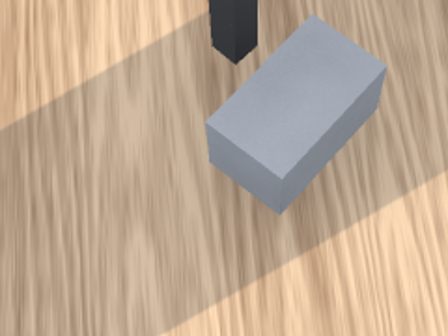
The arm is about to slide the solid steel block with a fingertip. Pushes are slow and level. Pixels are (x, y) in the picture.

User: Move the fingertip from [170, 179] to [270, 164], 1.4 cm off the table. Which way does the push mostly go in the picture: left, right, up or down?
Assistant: right

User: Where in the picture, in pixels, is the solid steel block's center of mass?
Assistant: [296, 115]

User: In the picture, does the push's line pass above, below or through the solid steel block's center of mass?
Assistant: Below it

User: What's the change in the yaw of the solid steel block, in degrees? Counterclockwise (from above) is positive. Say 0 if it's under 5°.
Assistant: 10
